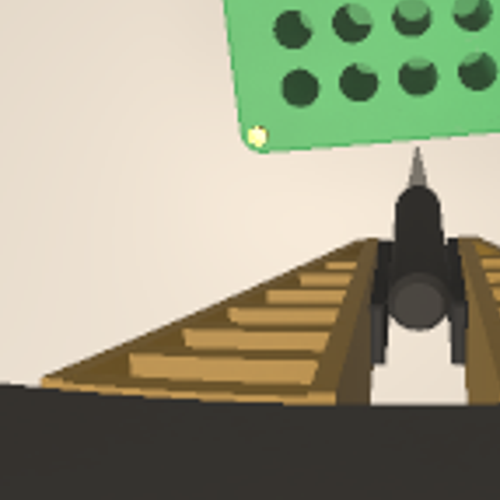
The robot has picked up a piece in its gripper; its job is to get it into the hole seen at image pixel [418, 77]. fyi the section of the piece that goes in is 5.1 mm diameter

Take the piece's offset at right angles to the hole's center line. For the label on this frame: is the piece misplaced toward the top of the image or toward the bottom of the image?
Bottom

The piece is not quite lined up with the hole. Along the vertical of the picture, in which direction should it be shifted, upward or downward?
Upward

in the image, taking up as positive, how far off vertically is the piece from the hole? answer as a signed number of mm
-13.1 mm

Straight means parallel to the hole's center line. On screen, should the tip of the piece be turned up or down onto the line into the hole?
up

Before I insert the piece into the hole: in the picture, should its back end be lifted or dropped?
Dropped

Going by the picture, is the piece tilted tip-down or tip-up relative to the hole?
tip-down
